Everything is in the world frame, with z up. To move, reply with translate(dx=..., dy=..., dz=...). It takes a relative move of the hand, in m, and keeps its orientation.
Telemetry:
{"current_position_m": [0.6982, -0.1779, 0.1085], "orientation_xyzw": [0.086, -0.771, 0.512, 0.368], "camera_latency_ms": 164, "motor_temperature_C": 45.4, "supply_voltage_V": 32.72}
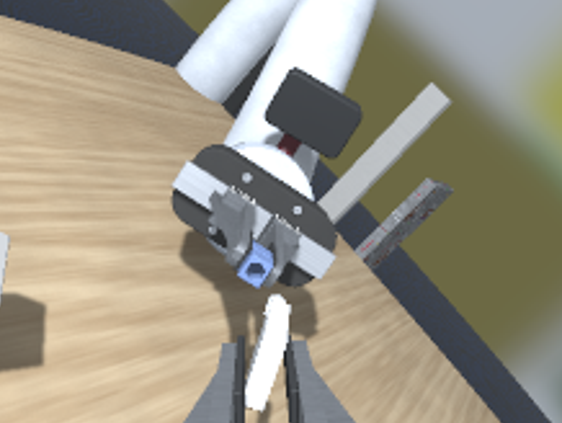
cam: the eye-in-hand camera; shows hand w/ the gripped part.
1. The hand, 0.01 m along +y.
translate(dx=0.0000, dy=0.0100, dz=0.0000)
